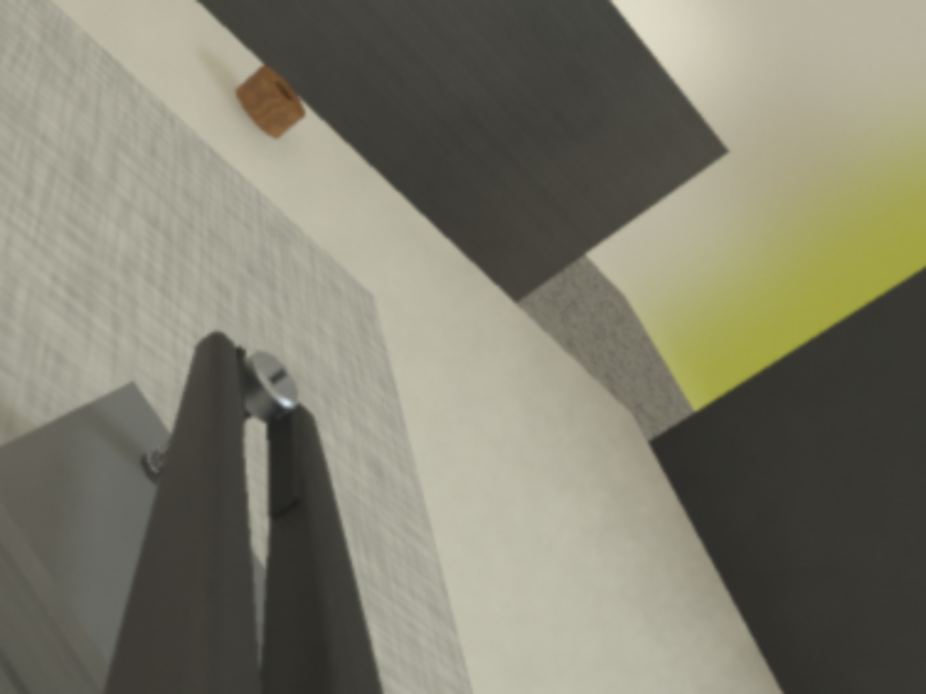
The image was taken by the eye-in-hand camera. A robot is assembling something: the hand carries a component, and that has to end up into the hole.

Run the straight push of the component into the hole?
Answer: Yes. It's lined up and straight, so push it straight in.
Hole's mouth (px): (154, 470)
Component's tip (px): (159, 466)
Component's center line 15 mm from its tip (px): (219, 420)
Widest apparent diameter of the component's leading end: 33 px
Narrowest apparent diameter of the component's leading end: 16 px
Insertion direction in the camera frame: [-0.73, 0.60, 0.32]
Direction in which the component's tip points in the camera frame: [-0.73, 0.60, 0.32]
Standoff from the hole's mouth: 1.3 mm
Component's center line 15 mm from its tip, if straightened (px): (220, 420)
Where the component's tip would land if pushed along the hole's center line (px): (154, 470)
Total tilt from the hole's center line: 0°
